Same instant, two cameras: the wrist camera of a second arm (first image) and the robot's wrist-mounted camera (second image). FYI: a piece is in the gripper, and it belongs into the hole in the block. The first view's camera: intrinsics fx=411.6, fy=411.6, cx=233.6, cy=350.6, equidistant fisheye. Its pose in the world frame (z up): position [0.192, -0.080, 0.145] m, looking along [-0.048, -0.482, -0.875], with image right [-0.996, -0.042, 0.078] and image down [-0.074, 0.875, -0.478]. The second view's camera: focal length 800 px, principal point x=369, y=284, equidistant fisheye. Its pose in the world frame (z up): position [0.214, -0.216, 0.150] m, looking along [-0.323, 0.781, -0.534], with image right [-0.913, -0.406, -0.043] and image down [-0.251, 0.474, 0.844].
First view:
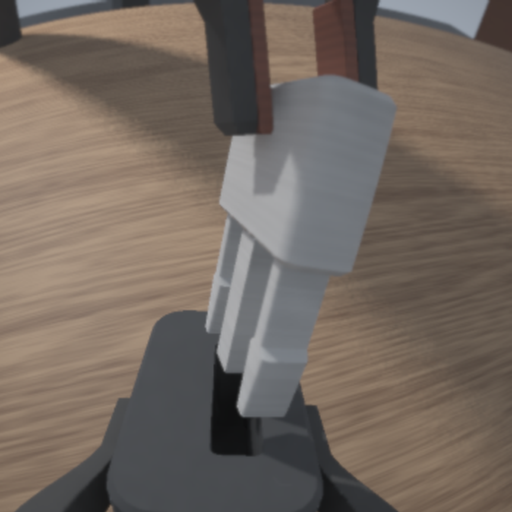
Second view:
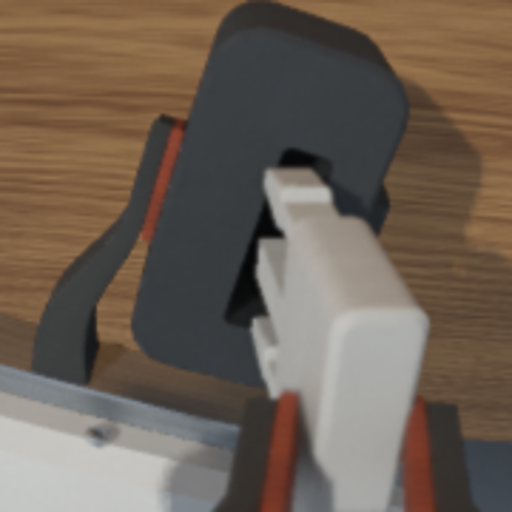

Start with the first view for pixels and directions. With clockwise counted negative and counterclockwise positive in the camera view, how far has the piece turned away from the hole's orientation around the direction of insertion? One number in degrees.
+14°
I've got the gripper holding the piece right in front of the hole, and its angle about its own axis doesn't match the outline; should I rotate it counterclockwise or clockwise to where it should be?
Rotate it 14° clockwise.
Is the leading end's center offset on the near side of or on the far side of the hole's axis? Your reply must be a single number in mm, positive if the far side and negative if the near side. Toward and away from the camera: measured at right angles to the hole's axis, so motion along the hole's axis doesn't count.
1
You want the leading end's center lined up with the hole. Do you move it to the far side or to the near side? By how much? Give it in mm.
near side, 1 mm
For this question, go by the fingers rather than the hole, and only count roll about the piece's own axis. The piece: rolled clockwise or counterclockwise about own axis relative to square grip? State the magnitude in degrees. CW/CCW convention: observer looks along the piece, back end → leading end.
clockwise, 6°
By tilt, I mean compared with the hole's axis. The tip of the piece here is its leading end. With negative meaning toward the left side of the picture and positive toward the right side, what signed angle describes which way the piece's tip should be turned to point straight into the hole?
+8°
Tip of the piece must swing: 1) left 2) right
2
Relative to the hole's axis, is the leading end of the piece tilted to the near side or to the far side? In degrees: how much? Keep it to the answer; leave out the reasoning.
near side, 3°
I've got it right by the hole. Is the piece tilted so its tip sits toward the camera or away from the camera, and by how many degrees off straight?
Tip toward the camera, 3°
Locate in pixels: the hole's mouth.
x=235, y=389
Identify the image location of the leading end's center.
x=239, y=364
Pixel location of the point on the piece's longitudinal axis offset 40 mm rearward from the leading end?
x=293, y=138
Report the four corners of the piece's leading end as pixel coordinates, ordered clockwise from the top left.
x=204, y=325, x=238, y=327, x=286, y=416, x=241, y=417
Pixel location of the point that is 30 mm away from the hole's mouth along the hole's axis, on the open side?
x=246, y=231
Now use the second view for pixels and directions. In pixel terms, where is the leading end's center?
x=281, y=255
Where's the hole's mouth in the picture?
x=275, y=245
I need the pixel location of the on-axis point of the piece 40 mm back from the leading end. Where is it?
x=344, y=412
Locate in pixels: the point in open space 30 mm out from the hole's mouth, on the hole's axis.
x=282, y=347
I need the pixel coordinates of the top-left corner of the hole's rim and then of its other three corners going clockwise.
x=284, y=144, x=336, y=161, x=268, y=334, x=221, y=322
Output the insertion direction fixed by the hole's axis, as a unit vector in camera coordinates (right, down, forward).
[-0.13, -0.49, 0.86]
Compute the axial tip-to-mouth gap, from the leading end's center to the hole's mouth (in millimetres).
5 mm
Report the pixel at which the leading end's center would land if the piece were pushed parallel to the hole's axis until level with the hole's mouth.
x=280, y=241
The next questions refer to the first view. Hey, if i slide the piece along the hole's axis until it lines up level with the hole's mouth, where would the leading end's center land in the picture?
x=238, y=387
